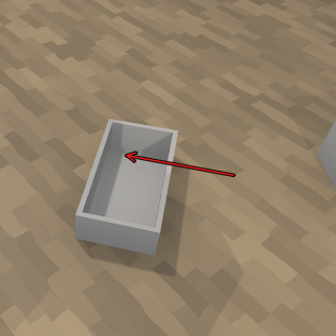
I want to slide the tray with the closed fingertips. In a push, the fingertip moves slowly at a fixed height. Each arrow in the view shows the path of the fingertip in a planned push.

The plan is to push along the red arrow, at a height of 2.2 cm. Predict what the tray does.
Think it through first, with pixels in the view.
The push goes from [233, 175] to [126, 155].
In the view, it goes mostly left.
The center of mass is at [129, 184]. Projected to the push's height, it's at [130, 174].
The push's line passes above the center of mass.
Pushing left, above the center of mass, turns it counterclockwise.
Answer: It slides, and turns counterclockwise by about 35° (seen from above).
